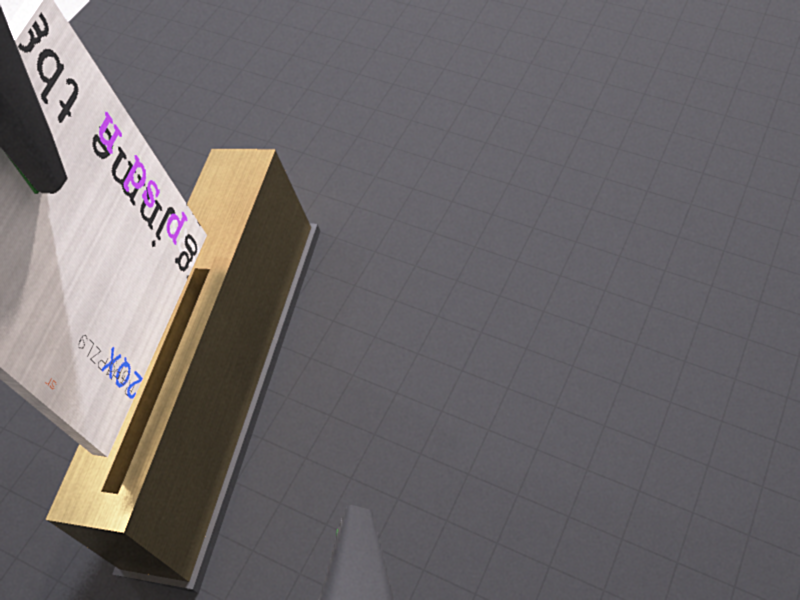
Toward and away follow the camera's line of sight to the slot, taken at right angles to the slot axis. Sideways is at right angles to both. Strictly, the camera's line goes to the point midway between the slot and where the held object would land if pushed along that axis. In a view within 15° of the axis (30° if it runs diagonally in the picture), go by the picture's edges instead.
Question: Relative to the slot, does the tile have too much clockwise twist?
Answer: Yes.
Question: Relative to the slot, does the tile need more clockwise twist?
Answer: No.
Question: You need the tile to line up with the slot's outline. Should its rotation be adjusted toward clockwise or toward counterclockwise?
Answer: It should be adjusted toward counterclockwise.
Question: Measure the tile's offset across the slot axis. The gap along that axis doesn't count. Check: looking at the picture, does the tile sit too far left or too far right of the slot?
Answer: Too far right
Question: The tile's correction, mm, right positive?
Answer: -5 mm
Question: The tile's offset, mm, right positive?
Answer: 5 mm
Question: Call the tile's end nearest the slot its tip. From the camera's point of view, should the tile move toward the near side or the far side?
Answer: Toward the near side.
